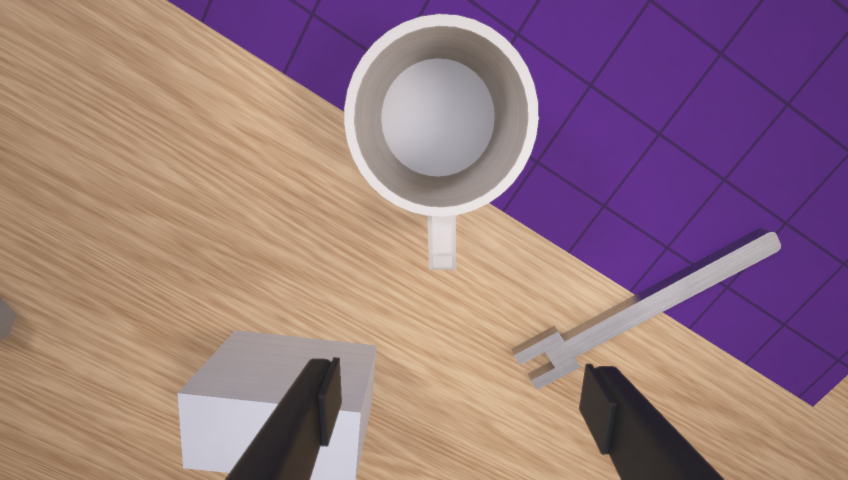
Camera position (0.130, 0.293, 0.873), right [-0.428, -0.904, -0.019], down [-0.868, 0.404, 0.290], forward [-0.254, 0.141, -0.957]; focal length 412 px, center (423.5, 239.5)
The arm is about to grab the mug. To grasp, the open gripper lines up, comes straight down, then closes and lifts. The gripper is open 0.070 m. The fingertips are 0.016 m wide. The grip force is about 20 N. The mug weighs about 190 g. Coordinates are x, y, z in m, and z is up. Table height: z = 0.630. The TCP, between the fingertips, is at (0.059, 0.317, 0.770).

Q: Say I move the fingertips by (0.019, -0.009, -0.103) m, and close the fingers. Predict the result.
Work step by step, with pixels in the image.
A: Open fingertips: (380, 222) and (516, 225)
Their height above the table: 0.037 m
Way in: clear.
The fingers overlap it by 0.039 m from their tips.
Width at the pads: 0.011 m
Once gripped, the pads press on it head-on.
Weight: about 190 g
Center of mass: (439, 134), 0.047 m horizontally from the middle of where it's gripped
The pads can hold that.
Answer: It's held firmly, and lifts cleanly.
